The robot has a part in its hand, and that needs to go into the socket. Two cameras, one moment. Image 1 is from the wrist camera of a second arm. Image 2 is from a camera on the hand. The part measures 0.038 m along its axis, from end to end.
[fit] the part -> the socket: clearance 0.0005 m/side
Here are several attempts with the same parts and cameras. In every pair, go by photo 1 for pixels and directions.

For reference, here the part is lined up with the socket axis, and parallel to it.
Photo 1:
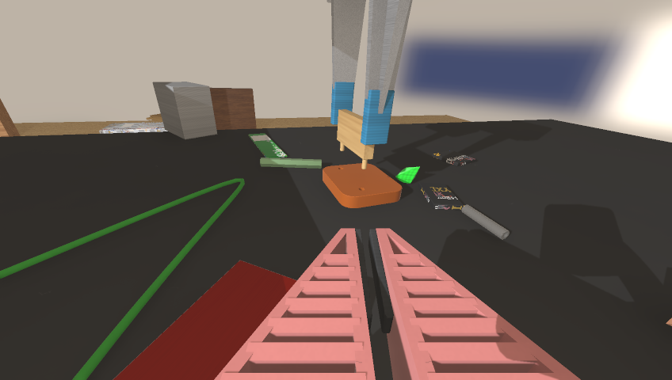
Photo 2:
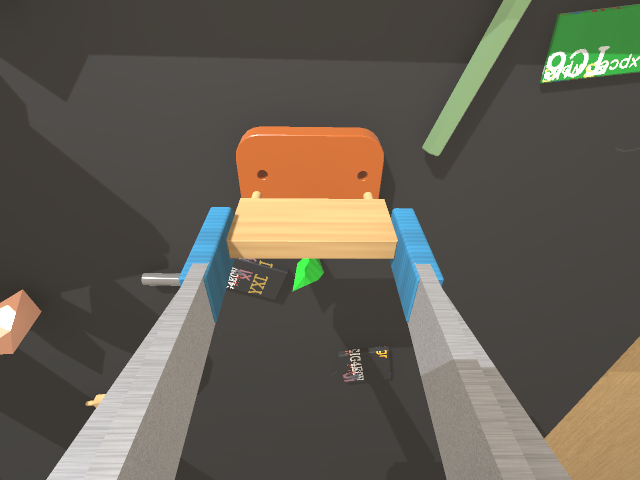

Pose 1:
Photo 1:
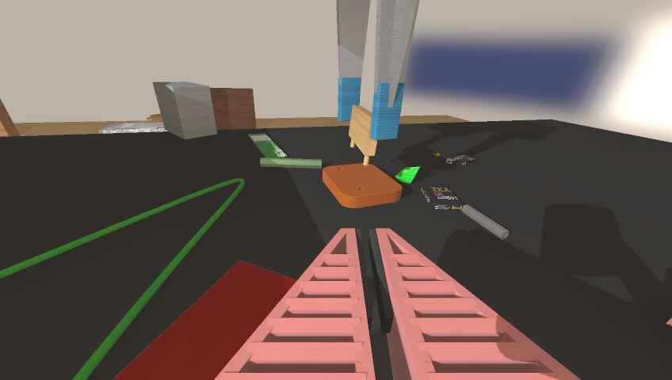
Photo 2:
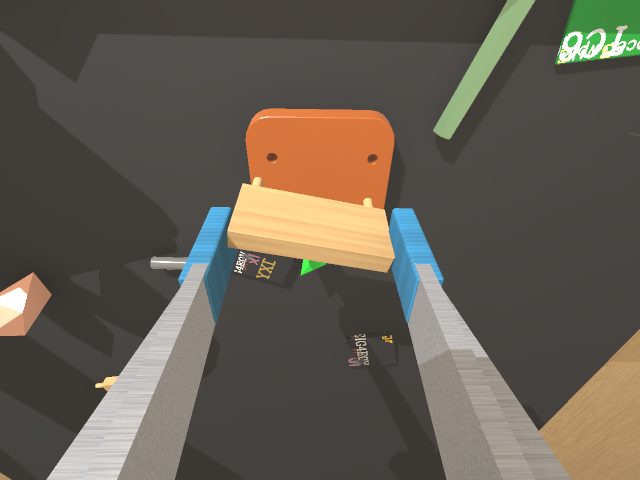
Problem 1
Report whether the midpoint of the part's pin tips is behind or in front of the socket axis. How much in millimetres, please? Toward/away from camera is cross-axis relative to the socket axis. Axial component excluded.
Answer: in front, 2 mm
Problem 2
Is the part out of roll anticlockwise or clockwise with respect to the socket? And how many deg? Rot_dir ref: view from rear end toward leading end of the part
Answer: clockwise, 11.3°
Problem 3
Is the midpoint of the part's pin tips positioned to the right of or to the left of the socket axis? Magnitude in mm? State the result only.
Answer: right, 5 mm
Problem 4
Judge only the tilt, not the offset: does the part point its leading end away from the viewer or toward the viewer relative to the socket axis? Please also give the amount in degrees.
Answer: toward, 0.7°
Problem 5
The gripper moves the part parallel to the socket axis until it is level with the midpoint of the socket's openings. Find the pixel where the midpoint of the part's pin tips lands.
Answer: [355, 179]
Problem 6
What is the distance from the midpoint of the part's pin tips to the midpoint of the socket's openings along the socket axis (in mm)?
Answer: 23 mm

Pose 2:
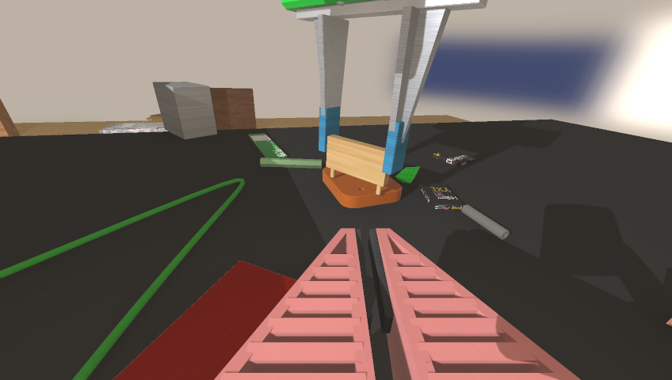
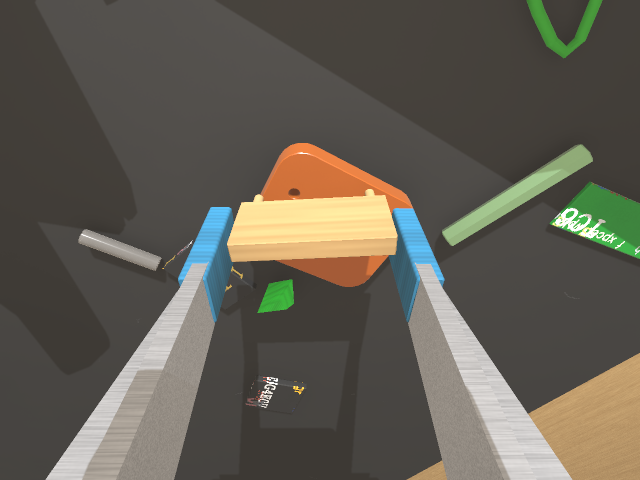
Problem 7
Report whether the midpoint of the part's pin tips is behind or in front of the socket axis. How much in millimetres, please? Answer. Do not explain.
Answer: in front, 16 mm
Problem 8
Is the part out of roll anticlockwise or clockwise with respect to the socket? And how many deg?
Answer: anticlockwise, 32.2°
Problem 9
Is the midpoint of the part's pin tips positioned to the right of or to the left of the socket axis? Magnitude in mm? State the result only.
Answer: right, 4 mm
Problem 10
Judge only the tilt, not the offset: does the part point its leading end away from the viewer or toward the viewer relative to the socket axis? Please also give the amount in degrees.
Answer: away, 0.8°
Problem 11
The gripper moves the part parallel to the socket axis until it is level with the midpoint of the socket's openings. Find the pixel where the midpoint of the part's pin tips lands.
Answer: [354, 185]
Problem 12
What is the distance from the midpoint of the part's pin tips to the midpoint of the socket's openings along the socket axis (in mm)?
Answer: 1 mm

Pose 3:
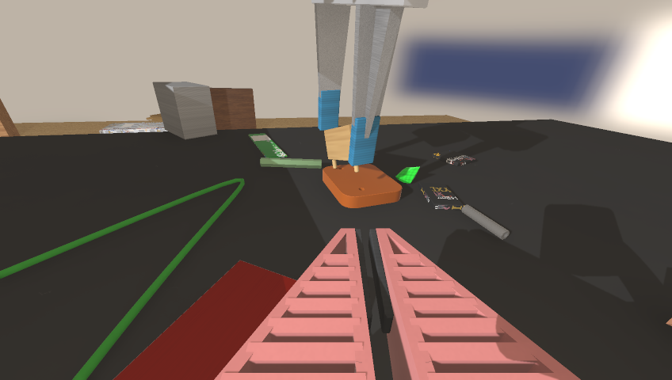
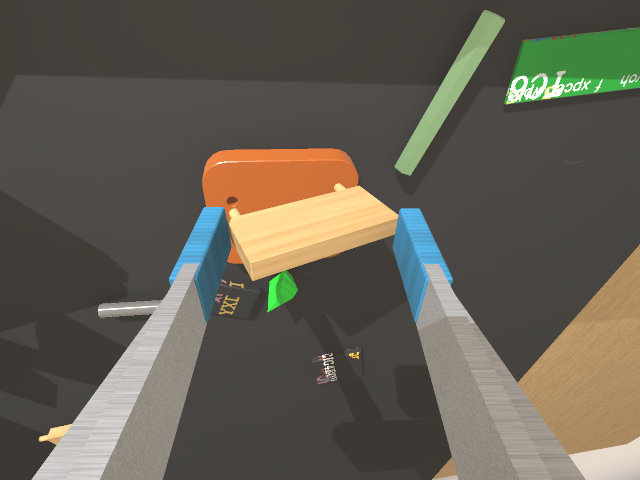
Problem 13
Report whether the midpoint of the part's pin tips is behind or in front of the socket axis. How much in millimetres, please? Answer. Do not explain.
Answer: in front, 2 mm
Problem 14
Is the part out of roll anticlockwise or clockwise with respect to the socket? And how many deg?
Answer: anticlockwise, 2.3°
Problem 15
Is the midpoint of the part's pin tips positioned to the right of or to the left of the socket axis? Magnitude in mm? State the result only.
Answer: left, 5 mm
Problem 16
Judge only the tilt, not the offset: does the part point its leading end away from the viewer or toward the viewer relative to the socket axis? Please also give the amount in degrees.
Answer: toward, 14.0°
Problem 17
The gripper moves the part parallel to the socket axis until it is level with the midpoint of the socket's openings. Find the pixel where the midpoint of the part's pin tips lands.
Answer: [344, 178]
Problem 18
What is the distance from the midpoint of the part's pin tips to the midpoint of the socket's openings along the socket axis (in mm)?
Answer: 8 mm

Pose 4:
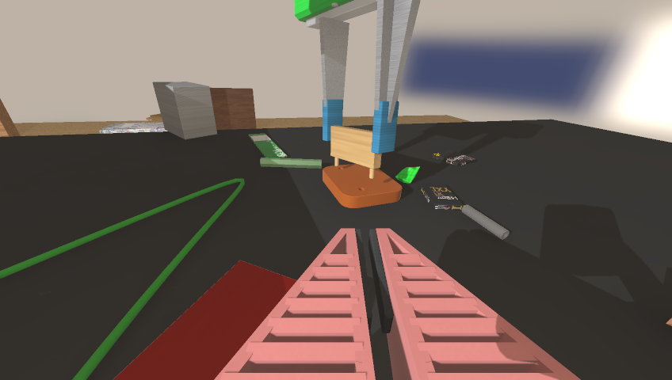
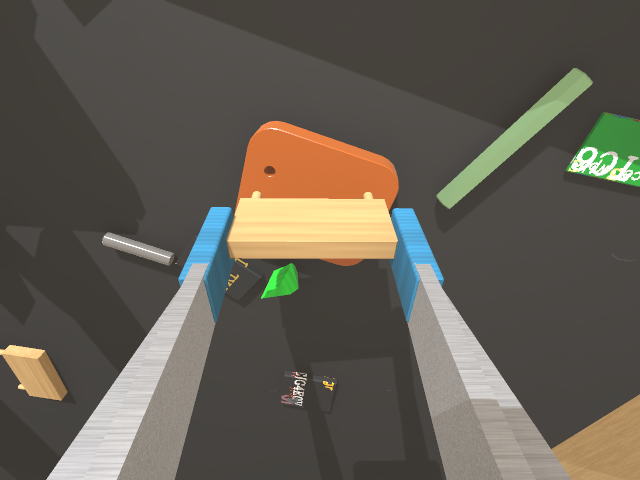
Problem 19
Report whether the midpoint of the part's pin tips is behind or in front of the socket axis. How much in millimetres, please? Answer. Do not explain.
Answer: in front, 2 mm
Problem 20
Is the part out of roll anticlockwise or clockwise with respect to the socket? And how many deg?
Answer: anticlockwise, 16.5°
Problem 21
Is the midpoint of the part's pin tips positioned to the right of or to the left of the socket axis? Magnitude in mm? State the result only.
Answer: right, 2 mm
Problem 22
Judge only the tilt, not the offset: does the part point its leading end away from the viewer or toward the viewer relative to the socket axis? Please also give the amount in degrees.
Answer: toward, 6.3°
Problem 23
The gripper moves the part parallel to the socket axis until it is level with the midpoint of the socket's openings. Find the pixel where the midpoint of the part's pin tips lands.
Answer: [352, 179]
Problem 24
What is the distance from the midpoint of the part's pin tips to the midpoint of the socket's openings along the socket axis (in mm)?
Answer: 7 mm
